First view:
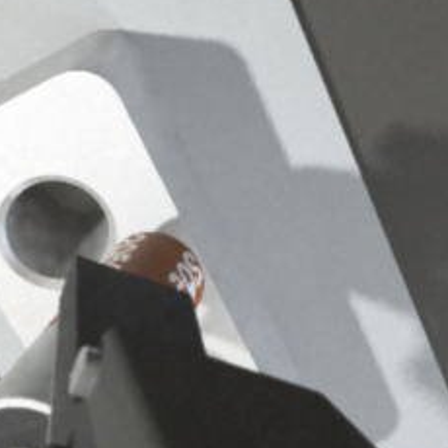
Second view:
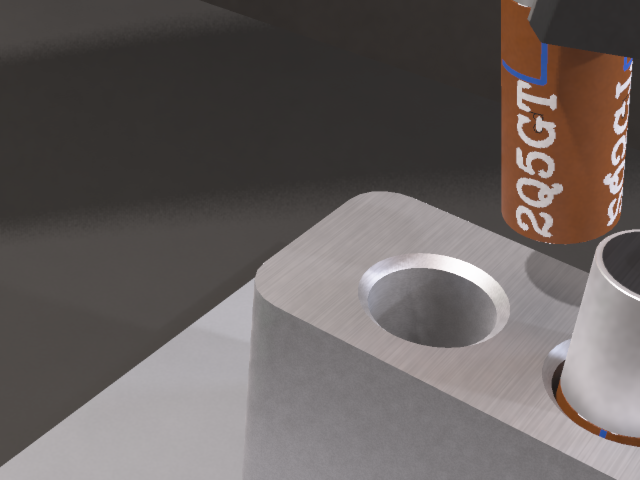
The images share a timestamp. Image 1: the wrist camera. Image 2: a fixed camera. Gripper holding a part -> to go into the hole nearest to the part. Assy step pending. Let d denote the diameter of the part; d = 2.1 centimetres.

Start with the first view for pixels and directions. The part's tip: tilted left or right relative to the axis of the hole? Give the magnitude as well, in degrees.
right, 10 degrees
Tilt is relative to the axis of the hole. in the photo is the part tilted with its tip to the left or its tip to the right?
right
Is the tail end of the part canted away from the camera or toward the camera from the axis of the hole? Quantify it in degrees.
toward, 1 degree
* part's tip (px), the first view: (153, 280)
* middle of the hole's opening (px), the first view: (55, 234)
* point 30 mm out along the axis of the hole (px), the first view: (28, 294)
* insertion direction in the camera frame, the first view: [0.13, -0.48, 0.87]
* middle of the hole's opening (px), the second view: (433, 297)
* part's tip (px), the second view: (560, 210)
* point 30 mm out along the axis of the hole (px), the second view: (459, 154)
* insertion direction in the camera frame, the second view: [-0.09, 0.82, 0.57]
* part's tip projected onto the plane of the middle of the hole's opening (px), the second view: (543, 278)
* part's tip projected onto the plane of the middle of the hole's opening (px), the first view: (158, 250)
